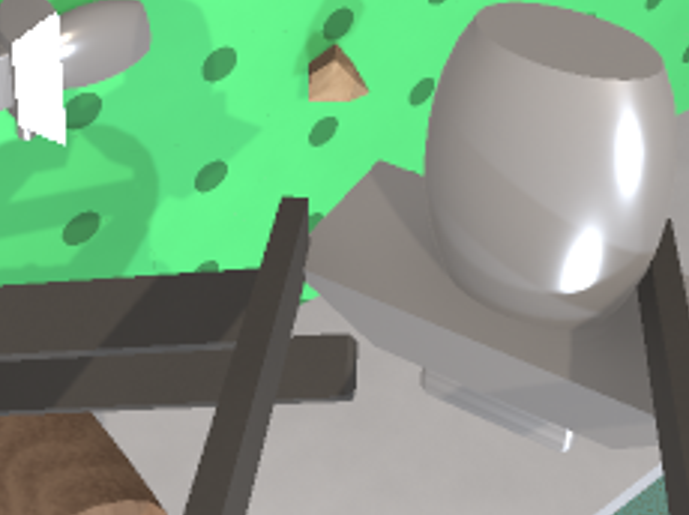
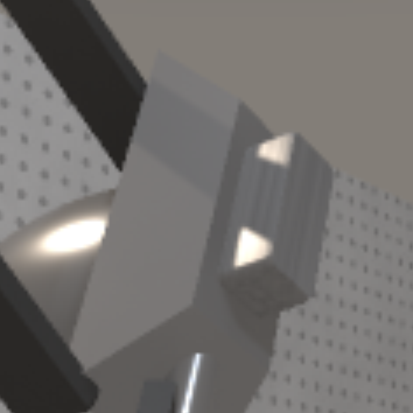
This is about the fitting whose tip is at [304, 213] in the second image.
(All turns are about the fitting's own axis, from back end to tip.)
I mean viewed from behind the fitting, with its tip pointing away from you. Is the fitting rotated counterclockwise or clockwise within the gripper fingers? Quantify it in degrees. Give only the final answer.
23° clockwise

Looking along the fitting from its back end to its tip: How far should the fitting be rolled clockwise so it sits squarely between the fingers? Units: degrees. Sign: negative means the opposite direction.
-23

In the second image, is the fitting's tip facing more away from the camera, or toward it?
Toward

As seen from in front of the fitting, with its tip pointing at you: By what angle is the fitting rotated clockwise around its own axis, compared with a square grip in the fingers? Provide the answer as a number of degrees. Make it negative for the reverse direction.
-23

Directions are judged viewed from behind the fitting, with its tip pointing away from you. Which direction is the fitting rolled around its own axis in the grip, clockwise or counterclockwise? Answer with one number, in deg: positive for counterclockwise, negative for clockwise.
-23
